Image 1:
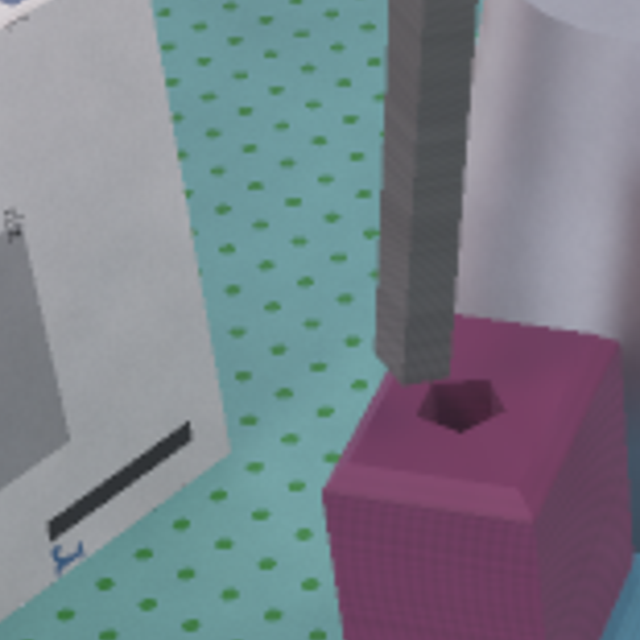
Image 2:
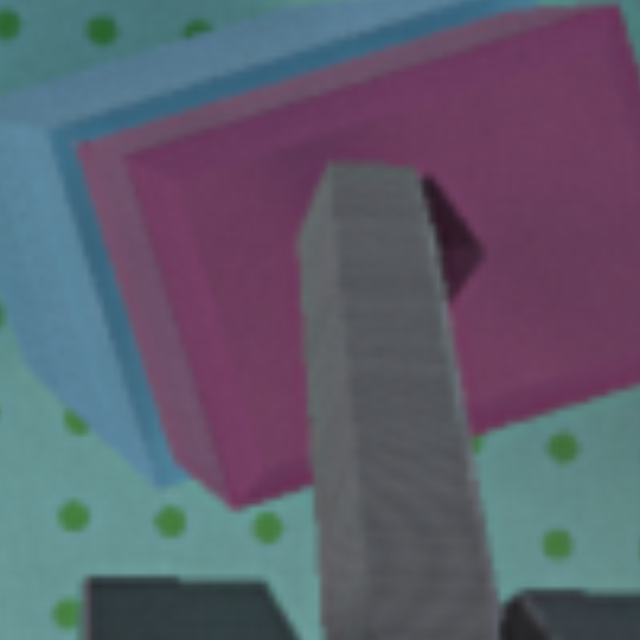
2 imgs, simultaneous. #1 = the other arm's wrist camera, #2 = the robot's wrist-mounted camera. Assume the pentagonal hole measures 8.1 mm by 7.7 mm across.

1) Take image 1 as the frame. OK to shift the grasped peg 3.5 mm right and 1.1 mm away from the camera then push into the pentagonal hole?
No. Tilt the grasped peg's rear end 7° left and 16° away from the camera, pivoting on its tip. Turn it 19° counterclockwise, as seen from its rear end. Then make that move, and slide it straight in.
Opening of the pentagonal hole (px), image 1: [460, 404]
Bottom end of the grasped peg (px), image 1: [415, 358]
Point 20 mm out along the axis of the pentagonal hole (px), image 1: [439, 210]
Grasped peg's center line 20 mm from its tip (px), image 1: [425, 200]
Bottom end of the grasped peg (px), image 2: [368, 218]
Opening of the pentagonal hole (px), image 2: [406, 252]
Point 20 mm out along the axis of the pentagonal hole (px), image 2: [485, 273]
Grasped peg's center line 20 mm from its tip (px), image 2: [384, 349]
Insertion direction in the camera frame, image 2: [-0.02, 0.04, 1.00]
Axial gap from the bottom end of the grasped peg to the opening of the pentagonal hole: 6.0 mm
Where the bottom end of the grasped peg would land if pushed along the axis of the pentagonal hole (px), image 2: [347, 213]
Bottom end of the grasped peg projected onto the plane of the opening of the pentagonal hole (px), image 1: [422, 415]
